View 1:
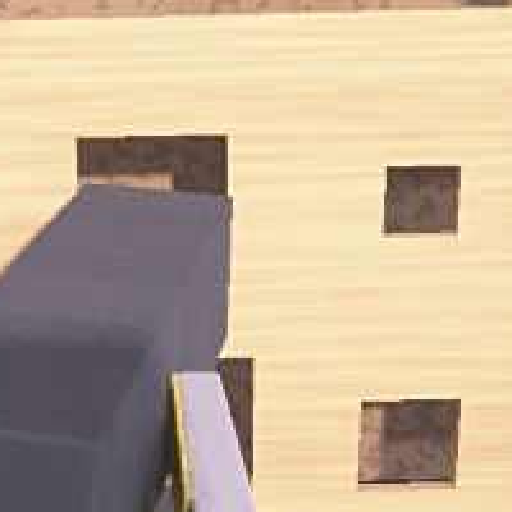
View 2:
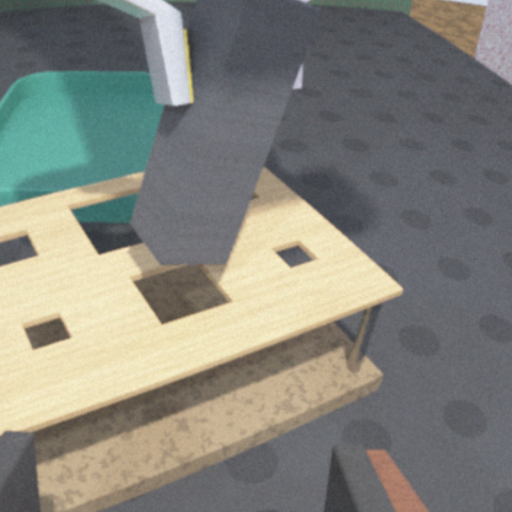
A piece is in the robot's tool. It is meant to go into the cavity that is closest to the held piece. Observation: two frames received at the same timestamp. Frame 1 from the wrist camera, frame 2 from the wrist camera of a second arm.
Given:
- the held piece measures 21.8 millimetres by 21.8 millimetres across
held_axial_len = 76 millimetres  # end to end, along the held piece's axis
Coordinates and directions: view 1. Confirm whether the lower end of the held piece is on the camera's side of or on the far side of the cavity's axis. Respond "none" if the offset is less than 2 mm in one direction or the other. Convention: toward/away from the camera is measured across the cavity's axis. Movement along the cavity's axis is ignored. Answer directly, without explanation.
far side
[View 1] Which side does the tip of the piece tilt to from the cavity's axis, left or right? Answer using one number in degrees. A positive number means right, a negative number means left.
16
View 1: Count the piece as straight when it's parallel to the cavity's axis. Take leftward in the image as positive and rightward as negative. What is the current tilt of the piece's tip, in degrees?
-16°
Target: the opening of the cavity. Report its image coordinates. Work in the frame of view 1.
[152, 208]
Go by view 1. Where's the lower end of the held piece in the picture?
[157, 258]
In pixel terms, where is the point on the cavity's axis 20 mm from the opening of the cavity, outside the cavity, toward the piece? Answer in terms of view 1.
[162, 250]
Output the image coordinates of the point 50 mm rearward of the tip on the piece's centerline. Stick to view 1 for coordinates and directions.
[63, 409]
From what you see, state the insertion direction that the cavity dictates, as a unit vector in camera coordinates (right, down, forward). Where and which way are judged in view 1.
[0.00, -0.28, 0.96]
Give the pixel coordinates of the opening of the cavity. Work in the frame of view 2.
[180, 288]
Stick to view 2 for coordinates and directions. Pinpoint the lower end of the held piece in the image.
[177, 245]
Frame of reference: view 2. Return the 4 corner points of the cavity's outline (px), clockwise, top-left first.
[128, 276], [196, 256], [233, 301], [161, 325]
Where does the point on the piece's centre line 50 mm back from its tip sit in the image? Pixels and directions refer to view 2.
[231, 82]
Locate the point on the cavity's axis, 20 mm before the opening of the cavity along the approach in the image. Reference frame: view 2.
[182, 234]
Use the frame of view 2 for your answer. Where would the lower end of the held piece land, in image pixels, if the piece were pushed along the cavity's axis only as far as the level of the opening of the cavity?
[176, 282]
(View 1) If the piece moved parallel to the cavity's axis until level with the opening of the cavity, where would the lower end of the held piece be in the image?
[150, 228]
